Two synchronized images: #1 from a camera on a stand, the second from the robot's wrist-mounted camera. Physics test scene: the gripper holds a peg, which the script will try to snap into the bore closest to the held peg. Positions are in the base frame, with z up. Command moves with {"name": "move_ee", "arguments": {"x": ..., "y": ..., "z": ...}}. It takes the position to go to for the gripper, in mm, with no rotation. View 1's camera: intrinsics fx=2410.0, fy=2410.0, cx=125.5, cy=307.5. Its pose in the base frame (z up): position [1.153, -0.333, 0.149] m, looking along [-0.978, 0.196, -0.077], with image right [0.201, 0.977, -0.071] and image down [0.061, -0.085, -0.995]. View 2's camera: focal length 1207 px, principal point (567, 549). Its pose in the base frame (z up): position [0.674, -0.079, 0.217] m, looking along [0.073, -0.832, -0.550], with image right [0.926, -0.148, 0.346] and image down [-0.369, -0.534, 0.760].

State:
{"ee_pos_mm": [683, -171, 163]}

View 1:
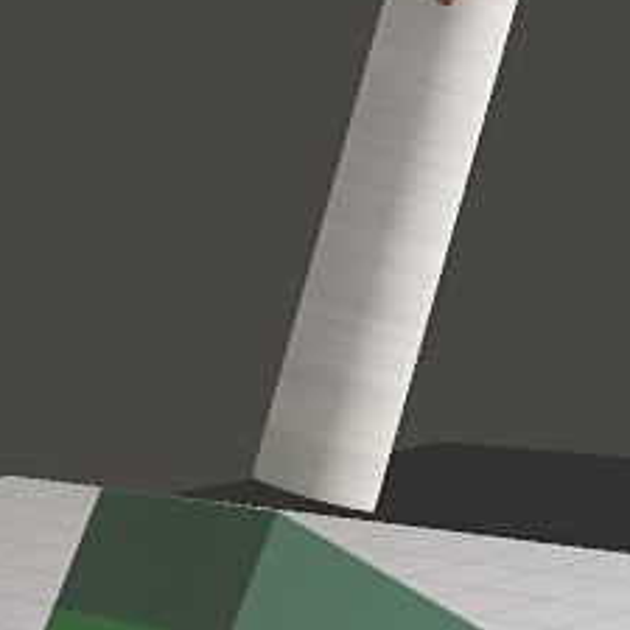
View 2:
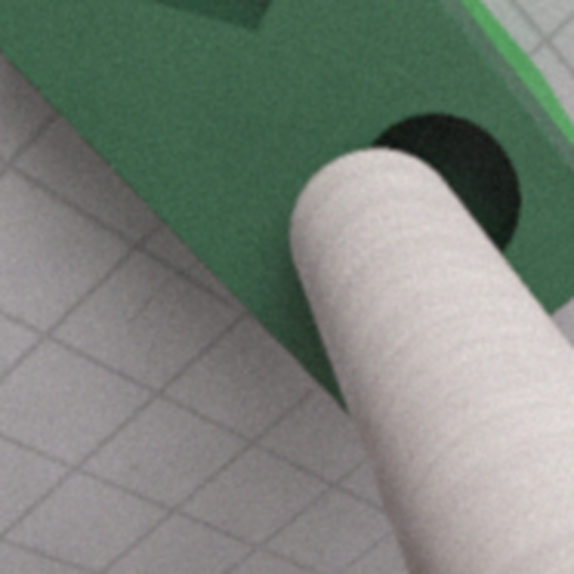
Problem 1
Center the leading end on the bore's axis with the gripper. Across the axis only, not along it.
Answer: {"name": "move_ee", "arguments": {"x": 691, "y": -170, "z": 165}}
